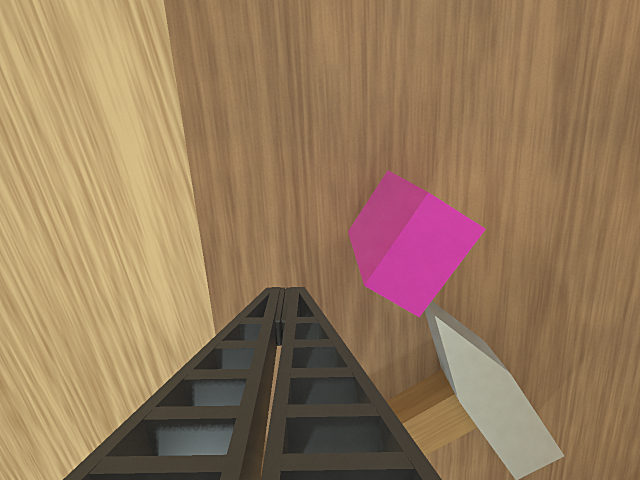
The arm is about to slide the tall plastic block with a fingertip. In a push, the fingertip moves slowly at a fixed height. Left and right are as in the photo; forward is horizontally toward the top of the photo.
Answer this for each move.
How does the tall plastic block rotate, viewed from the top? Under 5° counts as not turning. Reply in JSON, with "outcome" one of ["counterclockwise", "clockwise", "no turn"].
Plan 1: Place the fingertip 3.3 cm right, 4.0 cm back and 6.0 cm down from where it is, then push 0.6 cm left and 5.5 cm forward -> {"outcome": "clockwise"}
